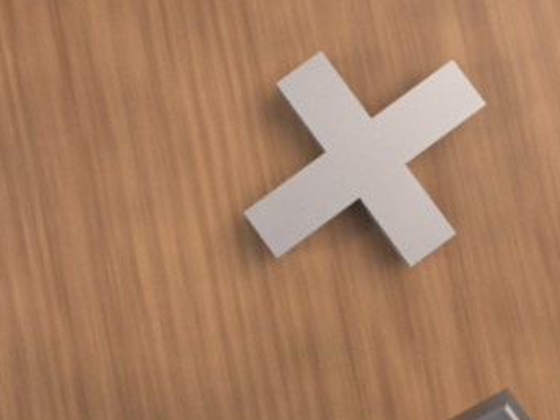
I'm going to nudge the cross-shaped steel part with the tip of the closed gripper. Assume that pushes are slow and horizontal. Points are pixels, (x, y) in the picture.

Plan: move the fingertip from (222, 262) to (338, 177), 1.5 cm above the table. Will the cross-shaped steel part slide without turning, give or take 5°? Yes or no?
Yes
